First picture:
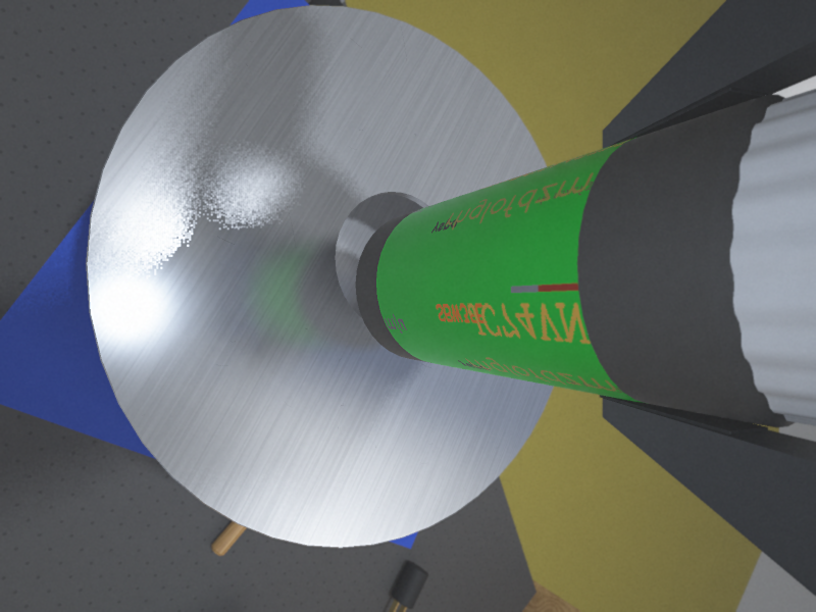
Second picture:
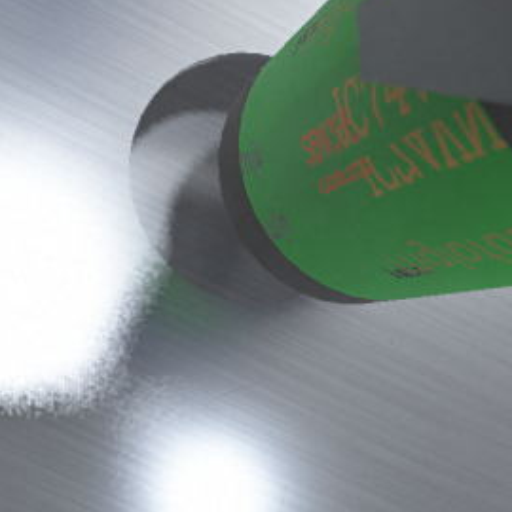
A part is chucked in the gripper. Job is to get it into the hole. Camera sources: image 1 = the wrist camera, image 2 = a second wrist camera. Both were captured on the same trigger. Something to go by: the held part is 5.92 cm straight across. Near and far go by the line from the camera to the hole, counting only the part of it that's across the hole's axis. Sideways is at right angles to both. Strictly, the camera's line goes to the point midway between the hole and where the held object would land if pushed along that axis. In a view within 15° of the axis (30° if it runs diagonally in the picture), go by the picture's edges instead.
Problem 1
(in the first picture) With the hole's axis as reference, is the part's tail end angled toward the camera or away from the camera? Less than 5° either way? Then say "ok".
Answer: ok
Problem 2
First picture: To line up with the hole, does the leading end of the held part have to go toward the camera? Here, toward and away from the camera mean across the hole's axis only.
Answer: No
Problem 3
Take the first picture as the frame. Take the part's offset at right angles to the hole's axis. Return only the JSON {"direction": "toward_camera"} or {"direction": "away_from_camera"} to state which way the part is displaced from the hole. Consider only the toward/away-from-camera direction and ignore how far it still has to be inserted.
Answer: {"direction": "toward_camera"}
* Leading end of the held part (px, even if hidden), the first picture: (418, 286)
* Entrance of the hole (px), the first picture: (400, 262)
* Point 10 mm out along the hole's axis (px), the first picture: (412, 260)
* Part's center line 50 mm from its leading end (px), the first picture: (506, 281)
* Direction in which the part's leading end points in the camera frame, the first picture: [-0.53, 0.00, 0.85]
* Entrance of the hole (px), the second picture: (255, 172)
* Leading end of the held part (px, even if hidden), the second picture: (340, 172)
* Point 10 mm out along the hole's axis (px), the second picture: (267, 164)
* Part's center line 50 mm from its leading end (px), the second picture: (453, 115)
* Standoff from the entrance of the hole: 23.7 mm
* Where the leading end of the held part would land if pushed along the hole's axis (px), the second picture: (304, 190)
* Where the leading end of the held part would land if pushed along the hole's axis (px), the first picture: (390, 288)
